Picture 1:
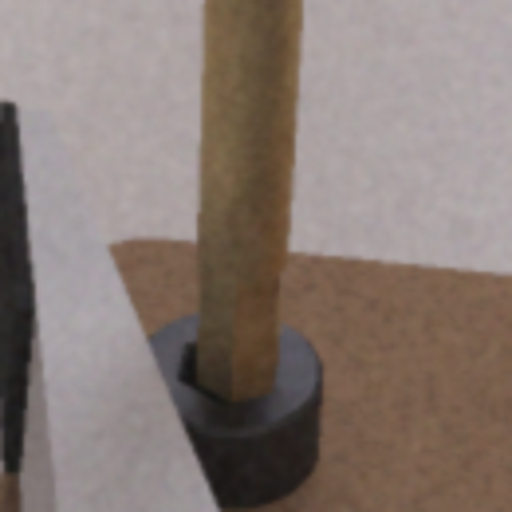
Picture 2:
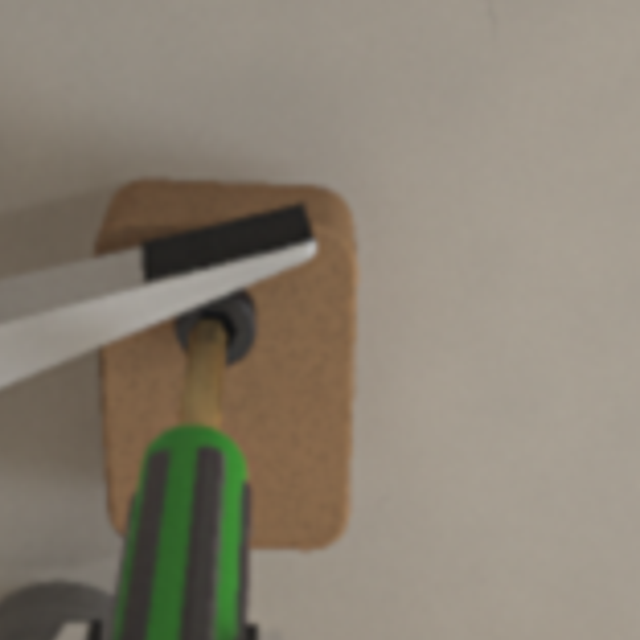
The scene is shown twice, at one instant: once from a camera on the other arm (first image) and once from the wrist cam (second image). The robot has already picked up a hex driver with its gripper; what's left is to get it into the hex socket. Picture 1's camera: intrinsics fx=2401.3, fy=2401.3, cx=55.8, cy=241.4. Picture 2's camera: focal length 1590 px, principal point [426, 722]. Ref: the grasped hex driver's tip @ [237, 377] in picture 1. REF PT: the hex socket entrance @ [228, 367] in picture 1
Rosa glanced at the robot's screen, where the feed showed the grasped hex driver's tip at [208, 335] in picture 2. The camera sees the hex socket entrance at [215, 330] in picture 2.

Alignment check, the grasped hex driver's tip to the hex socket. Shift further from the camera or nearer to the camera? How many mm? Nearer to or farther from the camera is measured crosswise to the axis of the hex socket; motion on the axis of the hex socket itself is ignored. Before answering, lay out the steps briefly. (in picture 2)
Picture 2: tip at [208, 335], hex socket at [215, 330]
Picture 1: tip at [237, 377], hex socket at [228, 367]
Let g be the gap along the axis, d the offset away from picture 2's camera, and s the offset to the right in picture 2
s ≈ -1.0 mm
In picture 2 it looks 0.9 mm out along the axis: 0.35 g + 0.94 d + 0.01 s = 0.9
In picture 1 it looks -0.6 mm out along the axis: 0.75 g - 0.17 d + 0.64 s = -0.6
Solving: g = 0.3 mm, d = 0.9 mm
Answer: Nearer, 0.9 mm

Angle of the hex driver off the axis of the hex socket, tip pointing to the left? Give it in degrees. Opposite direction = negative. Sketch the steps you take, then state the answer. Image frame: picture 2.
Tip at [208, 335]
50 mm back along its center line: [193, 479]
If it were straight, that would be at [189, 476]
The difference has a component of 4.8 px to the right
At about 8.05 px/mm, that's 4.8 / 8.05 = 0.6 mm
Its rear end leans asin(0.6 / 50) = 1° that way, so its tip points to the left
Answer: +1
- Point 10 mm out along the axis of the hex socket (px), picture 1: [232, 246]
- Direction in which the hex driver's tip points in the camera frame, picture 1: [0.01, 0.79, 0.62]
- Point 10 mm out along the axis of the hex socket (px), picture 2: [212, 354]
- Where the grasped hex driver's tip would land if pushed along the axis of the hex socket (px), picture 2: [208, 334]
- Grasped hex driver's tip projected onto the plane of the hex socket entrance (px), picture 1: [237, 379]
